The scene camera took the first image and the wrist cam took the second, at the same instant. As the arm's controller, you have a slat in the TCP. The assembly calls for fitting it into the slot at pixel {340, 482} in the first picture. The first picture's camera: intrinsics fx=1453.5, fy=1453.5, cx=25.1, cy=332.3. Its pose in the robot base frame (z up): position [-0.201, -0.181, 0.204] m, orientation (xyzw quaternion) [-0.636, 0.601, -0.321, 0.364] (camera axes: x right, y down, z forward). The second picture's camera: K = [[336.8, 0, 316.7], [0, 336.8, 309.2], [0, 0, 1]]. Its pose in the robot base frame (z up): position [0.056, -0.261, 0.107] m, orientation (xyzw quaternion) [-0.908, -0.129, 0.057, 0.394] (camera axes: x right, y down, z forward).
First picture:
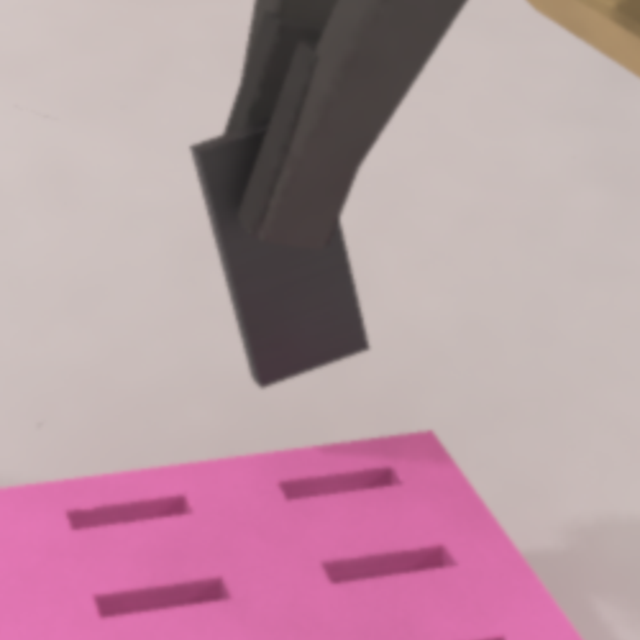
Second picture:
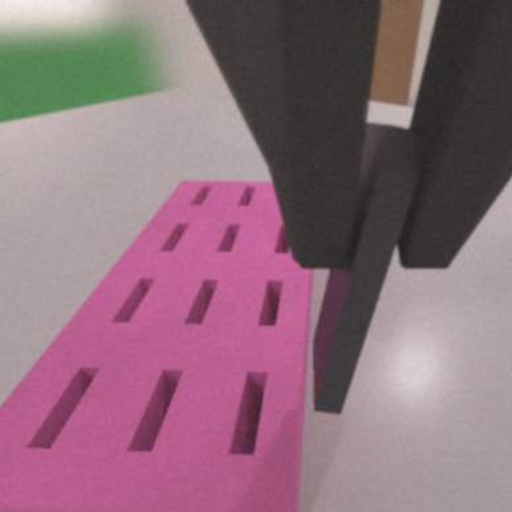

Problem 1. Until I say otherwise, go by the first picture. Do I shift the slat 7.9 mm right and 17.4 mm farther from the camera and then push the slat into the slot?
Not yet. That move goes the wrong way. Tilt the slat's top 16.9° right and 4.8° closer to the camera, pivoting on its lower end. Move the slat 7.9 mm right and 17.4 mm closer to the camera. Then push it straight in.
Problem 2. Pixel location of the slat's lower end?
[310, 364]
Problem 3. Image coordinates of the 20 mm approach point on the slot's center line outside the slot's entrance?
[349, 397]
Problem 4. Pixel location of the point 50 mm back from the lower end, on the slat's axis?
[252, 131]
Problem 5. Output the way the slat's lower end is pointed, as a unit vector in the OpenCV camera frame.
[0.29, 0.88, 0.38]
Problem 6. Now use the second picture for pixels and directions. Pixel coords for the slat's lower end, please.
[324, 374]
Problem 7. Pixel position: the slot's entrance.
[250, 408]
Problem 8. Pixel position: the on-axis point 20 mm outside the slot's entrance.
[237, 360]
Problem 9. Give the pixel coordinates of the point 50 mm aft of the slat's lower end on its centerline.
[391, 130]
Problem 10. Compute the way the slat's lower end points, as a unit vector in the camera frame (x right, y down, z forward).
[-0.20, 0.85, 0.48]
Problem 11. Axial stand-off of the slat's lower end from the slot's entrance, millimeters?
15.2 mm
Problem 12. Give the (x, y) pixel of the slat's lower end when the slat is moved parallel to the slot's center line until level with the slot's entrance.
[323, 409]
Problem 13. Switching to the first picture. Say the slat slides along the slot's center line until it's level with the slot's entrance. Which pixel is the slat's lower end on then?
[305, 426]
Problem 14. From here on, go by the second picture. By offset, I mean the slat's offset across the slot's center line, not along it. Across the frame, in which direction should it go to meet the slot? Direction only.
left
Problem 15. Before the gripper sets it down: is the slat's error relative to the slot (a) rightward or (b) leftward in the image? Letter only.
a
